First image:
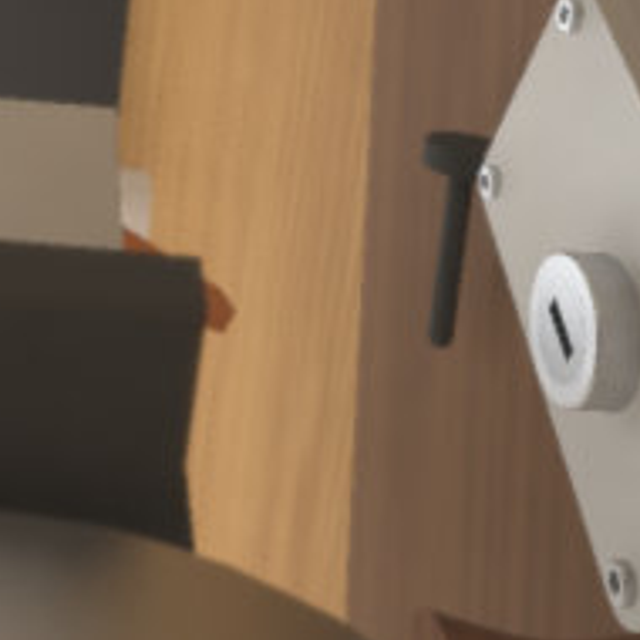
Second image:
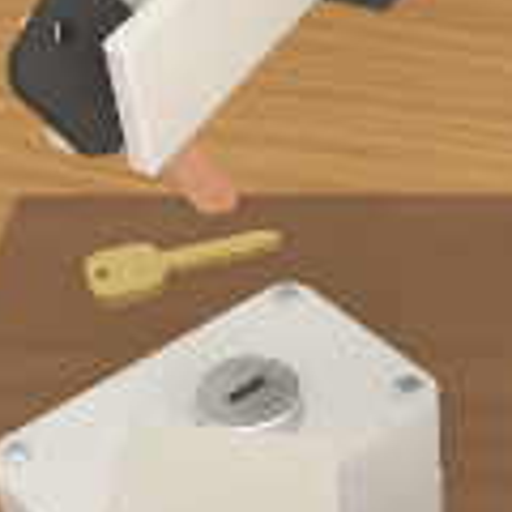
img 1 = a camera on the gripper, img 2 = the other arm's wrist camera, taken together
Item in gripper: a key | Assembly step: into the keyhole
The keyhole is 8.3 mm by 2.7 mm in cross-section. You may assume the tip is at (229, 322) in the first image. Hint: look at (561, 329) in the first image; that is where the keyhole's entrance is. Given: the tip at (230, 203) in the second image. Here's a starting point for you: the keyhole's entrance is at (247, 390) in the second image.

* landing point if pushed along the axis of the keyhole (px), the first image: (555, 340)
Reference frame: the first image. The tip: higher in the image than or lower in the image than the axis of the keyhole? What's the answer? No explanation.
lower
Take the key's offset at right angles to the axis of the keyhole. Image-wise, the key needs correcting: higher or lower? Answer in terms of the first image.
Higher
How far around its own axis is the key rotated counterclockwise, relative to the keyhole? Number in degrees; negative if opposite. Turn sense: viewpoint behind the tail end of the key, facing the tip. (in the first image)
22
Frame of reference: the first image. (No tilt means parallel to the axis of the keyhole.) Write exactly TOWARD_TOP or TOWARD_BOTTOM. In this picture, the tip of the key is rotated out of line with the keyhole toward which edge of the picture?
TOWARD_BOTTOM
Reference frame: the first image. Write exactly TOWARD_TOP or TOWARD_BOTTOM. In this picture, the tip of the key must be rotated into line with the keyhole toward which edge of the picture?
TOWARD_TOP
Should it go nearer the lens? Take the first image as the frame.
Yes
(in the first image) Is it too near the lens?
No
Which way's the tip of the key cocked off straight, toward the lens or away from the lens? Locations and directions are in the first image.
Toward
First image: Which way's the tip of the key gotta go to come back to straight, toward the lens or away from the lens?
Away
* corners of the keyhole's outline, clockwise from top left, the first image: (555, 295), (574, 351), (567, 363), (548, 308)
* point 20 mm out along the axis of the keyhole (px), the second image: (235, 305)
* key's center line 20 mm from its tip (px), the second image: (156, 130)
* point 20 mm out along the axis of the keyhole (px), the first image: (411, 320)
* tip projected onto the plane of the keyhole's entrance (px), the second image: (255, 396)
